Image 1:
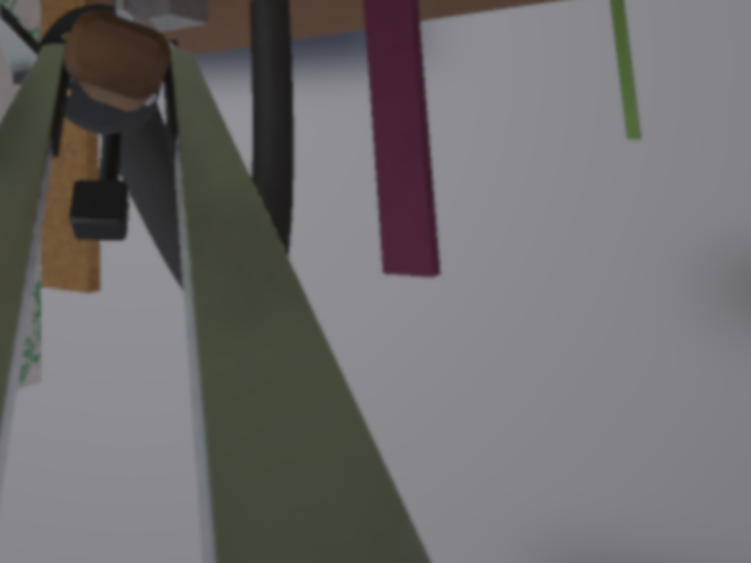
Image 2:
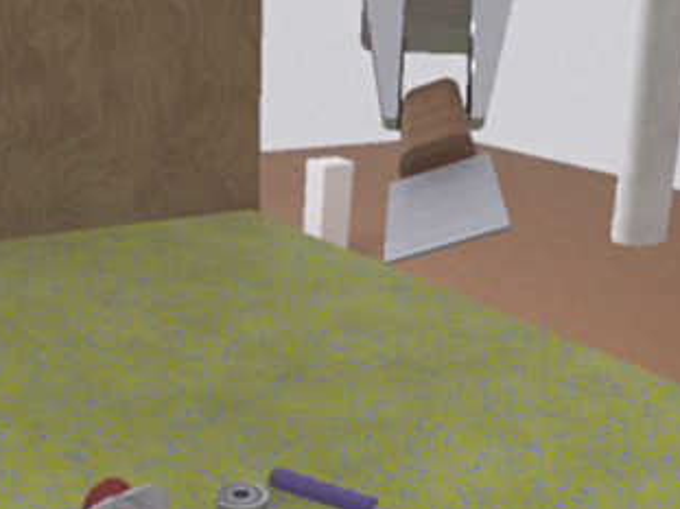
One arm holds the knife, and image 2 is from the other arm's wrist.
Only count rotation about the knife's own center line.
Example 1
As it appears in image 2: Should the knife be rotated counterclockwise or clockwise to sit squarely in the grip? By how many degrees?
clockwise, 18°
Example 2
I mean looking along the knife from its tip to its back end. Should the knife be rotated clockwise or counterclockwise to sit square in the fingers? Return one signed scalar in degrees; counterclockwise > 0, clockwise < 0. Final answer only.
-18
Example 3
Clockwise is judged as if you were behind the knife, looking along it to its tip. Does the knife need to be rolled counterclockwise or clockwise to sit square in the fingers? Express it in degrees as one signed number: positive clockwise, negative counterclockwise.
-18
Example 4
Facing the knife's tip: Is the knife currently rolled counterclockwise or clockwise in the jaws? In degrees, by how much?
counterclockwise, 18°
